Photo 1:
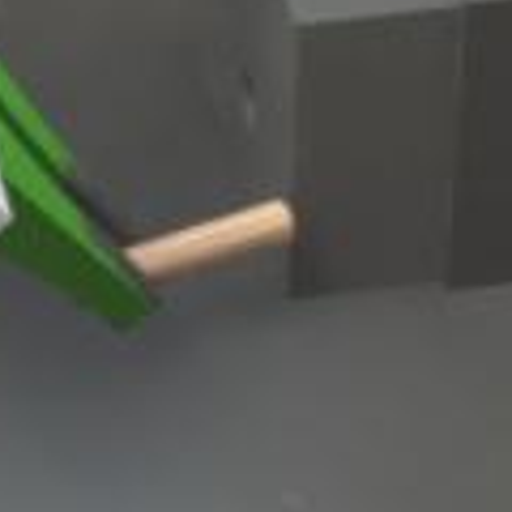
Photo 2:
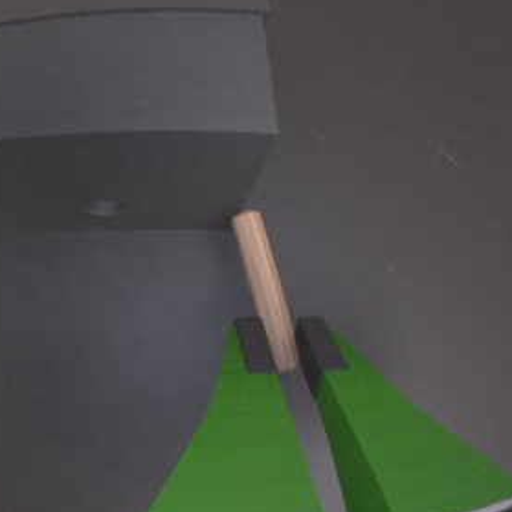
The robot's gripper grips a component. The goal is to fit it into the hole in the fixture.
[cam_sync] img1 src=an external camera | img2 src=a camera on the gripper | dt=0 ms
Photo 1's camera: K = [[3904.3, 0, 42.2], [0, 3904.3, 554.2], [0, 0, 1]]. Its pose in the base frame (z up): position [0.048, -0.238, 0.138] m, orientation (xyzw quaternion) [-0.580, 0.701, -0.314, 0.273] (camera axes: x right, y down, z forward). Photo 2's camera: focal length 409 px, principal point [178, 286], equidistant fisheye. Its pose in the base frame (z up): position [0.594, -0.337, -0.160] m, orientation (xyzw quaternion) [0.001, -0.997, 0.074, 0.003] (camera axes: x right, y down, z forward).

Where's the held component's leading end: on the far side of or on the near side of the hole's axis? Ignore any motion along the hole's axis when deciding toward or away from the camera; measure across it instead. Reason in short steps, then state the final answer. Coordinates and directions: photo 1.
Photo 1: tip at [287, 220], hole at [248, 100]
Photo 2: tip at [244, 214], hole at [104, 208]
Let g be the gap along the axis, d the offset away from photo 1's camera, and s the offset downward in photo 1
s ≈ 21.6 mm
In photo 1 it looks -4.4 mm out along the axis: 0.98 g + 0.19 d = -4.4
In photo 2 it looks 34.7 mm across the axis (right is positive): -0.69 d + 0.72 s = 34.7
Solving: g = 0.9 mm, d = -27.8 mm
Answer: Near side
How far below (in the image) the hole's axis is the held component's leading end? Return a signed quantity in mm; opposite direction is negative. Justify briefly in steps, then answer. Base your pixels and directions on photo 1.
Tip at [287, 220], hole at [248, 100]
Gap along the axis ≈ 0.9 mm
Pushed straight in, it lands at [292, 220]
Its miss has a component of 124.3 px toward the bottom of the picture
Scale that way ≈ 5.75 px/mm
Offset = 124.3 / 5.75 = 21.6 mm
Answer: 21.6
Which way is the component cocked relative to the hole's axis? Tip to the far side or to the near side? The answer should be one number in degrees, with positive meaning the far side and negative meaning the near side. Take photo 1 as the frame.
11
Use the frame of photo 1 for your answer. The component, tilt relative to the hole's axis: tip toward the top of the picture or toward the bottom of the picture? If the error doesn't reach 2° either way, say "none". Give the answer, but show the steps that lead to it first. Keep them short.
Tip at [287, 220]
20 mm back along its center line: [182, 254]
If it were straight, that would be at [173, 234]
The difference has a component of 20.6 px toward the bottom of the picture
At about 5.89 px/mm, that's 20.6 / 5.89 = 3.5 mm
Its back end leans asin(3.5 / 20) = 10° that way, so its tip points toward the top of the picture
Answer: Up
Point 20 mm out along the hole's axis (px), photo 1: [137, 113]
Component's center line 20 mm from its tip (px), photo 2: [266, 290]
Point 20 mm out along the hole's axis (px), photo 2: [101, 288]
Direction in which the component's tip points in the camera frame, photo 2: [-0.25, -0.96, 0.11]
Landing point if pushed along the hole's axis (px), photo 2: [244, 210]
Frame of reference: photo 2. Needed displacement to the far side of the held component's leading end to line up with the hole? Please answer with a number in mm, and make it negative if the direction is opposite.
-1.3
